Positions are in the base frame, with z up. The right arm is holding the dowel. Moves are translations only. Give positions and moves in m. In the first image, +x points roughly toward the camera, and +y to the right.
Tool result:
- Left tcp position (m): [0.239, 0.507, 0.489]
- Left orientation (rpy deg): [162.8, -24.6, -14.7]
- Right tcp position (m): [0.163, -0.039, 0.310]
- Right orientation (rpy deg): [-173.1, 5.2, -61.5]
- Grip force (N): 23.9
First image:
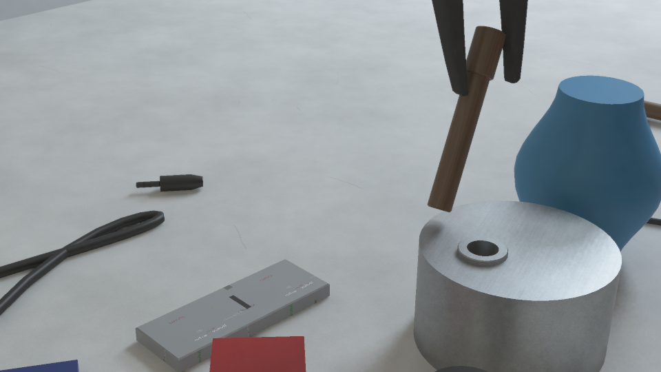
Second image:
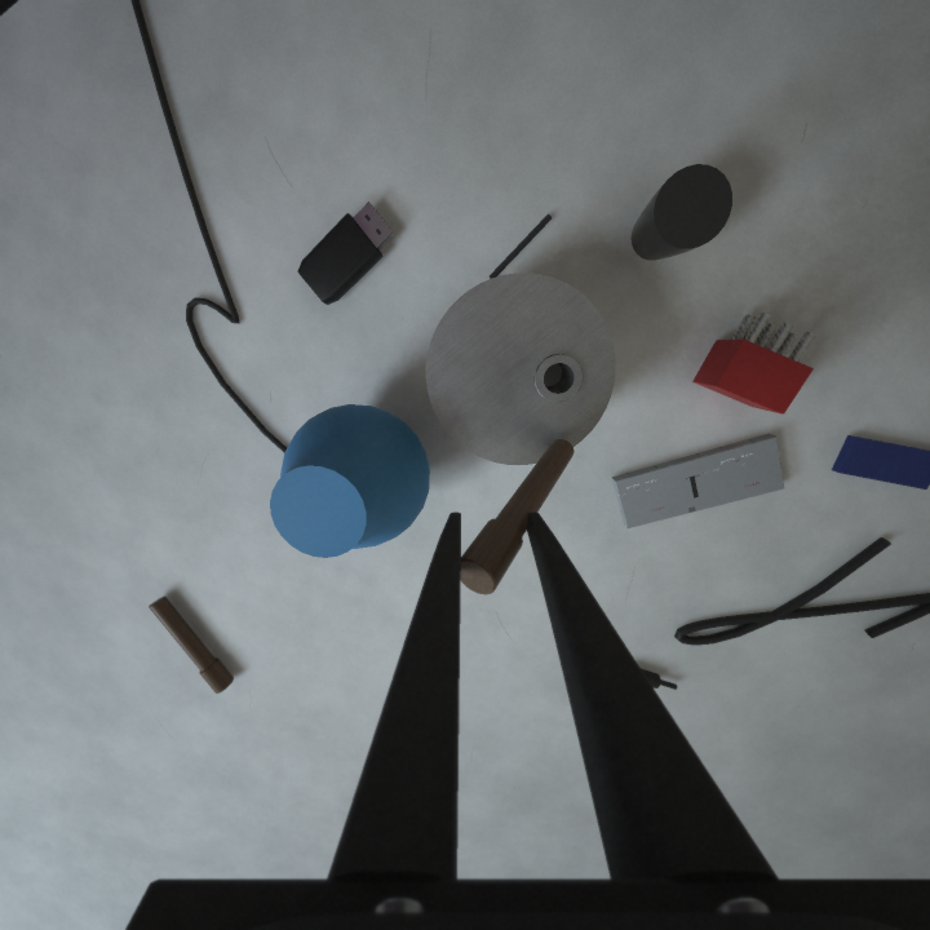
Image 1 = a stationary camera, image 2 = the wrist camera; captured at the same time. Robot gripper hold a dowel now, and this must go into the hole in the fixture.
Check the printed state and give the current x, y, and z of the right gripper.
[0.163, -0.039, 0.310]
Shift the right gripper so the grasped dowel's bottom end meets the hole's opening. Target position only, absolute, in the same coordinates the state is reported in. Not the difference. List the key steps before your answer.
Now at [0.163, -0.039, 0.310]
Move by [0.026, 0.018, -0.004]
x: 0.163 + 0.026 = 0.189
y: -0.039 + 0.018 = -0.021
z: 0.310 - 0.004 = 0.306
Answer: [0.189, -0.021, 0.306]
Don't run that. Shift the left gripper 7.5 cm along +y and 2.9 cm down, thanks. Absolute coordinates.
[0.239, 0.582, 0.460]
